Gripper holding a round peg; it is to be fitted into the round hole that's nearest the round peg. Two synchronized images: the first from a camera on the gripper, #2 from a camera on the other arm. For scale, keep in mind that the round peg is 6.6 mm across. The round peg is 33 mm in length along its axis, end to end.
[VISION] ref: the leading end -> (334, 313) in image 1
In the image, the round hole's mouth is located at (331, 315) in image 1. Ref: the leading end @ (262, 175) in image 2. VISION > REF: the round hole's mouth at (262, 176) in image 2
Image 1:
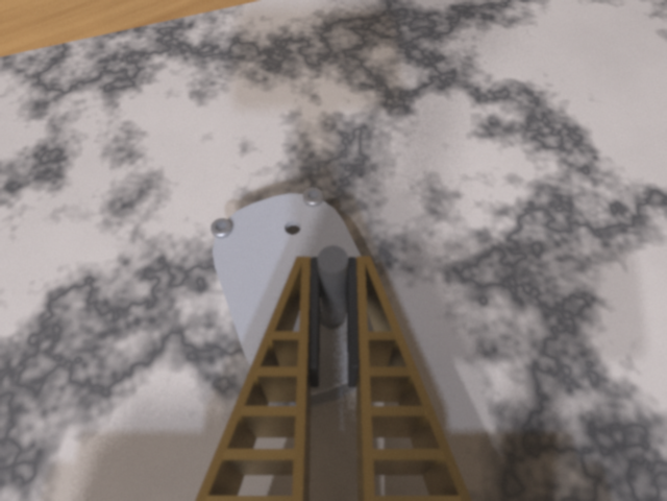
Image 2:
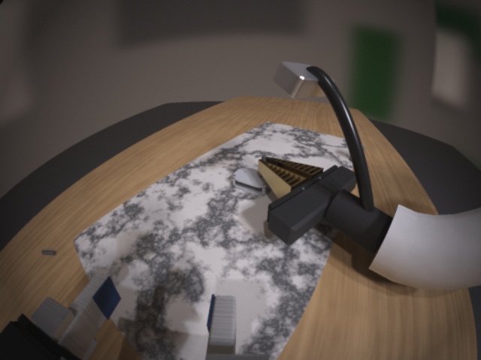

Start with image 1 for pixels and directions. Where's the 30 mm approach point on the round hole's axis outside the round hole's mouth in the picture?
(330, 264)
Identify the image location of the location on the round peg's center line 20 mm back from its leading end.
(333, 283)
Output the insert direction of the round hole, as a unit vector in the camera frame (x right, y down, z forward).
[0.00, 0.49, 0.87]
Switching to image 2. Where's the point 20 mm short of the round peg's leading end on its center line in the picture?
(263, 164)
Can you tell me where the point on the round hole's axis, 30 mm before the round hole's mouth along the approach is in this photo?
(262, 159)
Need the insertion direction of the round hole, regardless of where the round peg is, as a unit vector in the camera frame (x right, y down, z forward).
[0.02, 0.83, 0.56]
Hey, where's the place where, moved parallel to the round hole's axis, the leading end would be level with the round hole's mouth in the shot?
(262, 176)
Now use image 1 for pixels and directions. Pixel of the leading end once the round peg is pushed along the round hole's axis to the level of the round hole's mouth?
(334, 315)
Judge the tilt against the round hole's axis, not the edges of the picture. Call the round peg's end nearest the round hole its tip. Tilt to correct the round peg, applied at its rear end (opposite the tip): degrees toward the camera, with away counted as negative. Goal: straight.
-2°
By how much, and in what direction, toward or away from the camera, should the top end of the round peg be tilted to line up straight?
2° away from the camera
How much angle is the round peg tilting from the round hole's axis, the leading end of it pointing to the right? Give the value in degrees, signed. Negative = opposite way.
1
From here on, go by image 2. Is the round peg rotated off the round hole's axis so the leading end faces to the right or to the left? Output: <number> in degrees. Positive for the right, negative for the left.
-1
